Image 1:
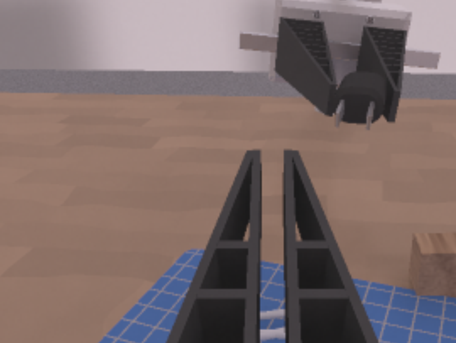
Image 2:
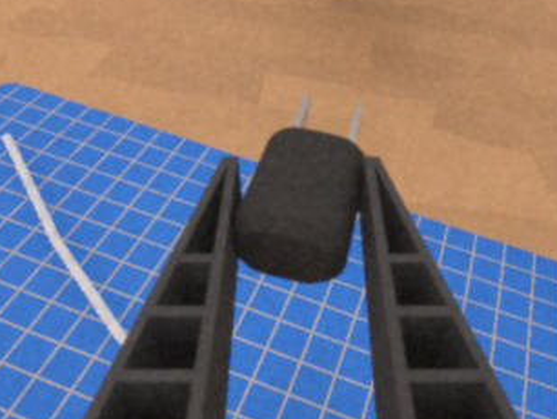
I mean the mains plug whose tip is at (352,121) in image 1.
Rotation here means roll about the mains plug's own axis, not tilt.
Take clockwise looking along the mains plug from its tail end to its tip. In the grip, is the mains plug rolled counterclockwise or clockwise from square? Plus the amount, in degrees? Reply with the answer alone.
6° clockwise
